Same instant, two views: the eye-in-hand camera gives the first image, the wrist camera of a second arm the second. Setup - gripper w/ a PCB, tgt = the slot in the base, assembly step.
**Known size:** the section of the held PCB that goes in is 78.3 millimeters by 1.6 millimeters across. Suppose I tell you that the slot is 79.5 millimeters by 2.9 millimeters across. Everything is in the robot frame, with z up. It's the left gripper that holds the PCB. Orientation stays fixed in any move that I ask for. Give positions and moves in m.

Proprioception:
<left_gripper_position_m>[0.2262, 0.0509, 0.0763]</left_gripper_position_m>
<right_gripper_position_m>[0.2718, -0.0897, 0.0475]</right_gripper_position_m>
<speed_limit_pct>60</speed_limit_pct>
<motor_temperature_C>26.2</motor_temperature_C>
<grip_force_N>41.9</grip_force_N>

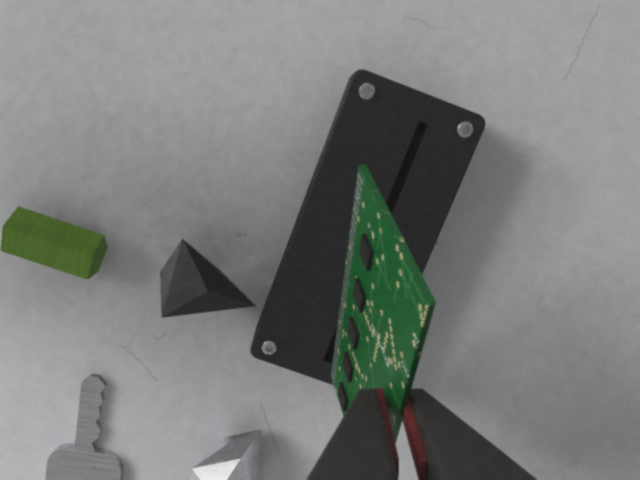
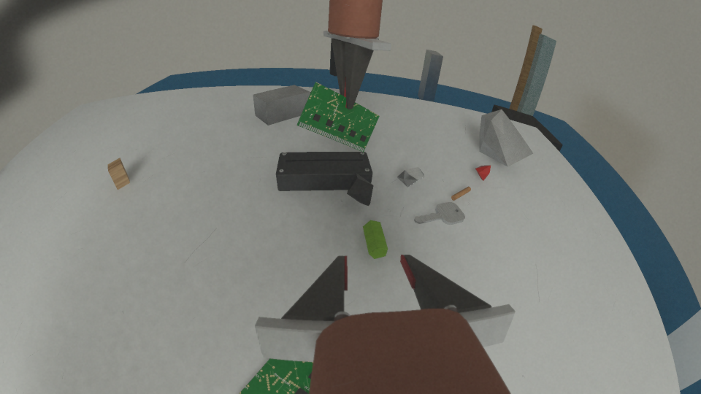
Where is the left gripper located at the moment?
[0.2262, 0.0509, 0.0763]

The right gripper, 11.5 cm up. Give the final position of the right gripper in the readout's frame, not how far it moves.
[0.2718, -0.0897, 0.1625]
